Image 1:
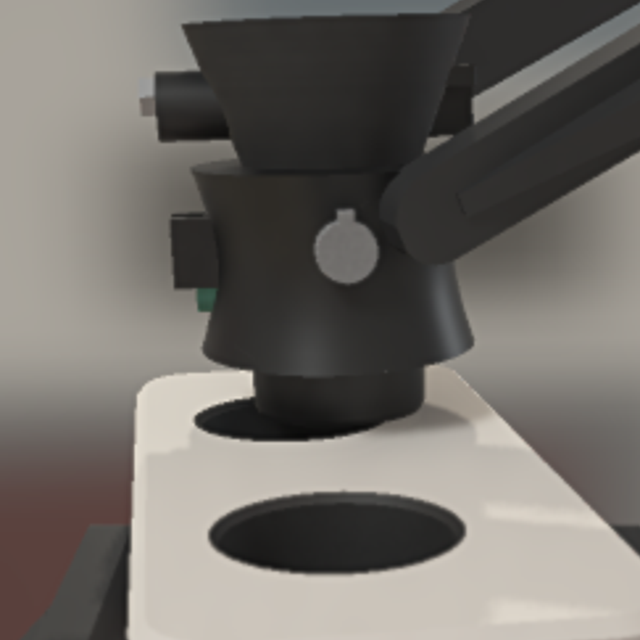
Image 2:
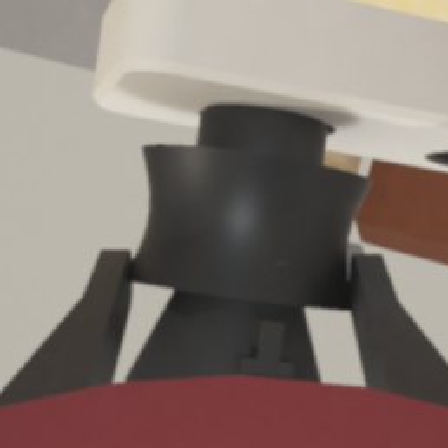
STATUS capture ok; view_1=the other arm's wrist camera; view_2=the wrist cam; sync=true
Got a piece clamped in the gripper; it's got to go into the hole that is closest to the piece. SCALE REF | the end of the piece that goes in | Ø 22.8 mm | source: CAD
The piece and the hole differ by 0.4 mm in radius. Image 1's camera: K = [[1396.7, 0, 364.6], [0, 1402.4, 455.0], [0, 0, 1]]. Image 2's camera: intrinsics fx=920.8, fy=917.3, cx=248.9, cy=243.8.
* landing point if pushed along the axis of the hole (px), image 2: [265, 115]
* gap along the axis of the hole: 0.3 mm

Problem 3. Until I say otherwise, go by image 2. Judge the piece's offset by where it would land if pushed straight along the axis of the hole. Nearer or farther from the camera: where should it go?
farther

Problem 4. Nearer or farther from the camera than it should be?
nearer
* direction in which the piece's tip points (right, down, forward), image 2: [0.14, -0.99, 0.02]
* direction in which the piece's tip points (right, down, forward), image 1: [0.03, 0.96, 0.27]
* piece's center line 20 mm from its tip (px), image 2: [249, 229]

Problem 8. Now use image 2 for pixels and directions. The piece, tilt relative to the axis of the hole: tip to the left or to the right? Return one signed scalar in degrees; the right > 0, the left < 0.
0

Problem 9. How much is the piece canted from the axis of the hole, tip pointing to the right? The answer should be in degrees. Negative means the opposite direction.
0

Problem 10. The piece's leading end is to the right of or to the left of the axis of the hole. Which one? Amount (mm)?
0.5 mm left

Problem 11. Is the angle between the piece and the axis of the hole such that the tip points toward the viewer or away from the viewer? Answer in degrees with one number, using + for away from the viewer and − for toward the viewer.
-1
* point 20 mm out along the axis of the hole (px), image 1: [286, 262]
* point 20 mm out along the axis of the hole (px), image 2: [252, 230]
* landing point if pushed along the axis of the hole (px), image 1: [340, 409]
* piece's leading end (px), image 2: [264, 117]
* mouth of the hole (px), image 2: [267, 122]
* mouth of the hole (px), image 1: [291, 416]
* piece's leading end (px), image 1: [340, 406]

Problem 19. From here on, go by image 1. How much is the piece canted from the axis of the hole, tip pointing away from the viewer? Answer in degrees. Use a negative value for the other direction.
0

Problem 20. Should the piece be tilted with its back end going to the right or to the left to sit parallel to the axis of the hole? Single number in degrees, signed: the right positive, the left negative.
1
